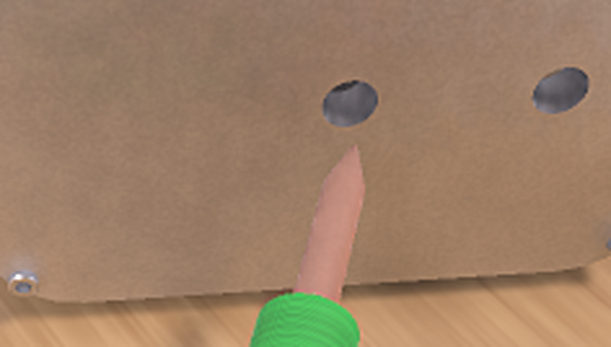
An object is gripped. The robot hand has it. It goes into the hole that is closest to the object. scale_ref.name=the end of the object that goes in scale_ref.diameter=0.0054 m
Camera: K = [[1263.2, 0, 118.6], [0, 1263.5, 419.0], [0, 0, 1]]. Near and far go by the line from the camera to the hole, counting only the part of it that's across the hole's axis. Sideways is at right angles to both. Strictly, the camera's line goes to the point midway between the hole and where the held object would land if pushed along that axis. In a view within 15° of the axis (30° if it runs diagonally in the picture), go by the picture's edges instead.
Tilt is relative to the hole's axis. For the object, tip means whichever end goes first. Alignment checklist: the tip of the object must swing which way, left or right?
left
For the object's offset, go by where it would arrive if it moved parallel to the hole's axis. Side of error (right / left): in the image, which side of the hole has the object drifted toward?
Left
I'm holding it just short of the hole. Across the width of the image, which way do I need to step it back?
To the right.
